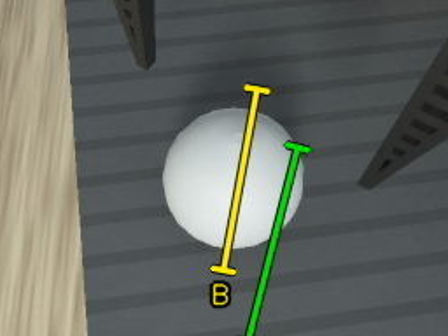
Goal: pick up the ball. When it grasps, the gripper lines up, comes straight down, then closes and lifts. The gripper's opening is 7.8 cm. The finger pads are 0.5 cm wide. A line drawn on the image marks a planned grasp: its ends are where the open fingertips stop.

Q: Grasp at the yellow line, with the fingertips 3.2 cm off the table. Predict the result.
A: It's held firmly, and lifts cleanly.
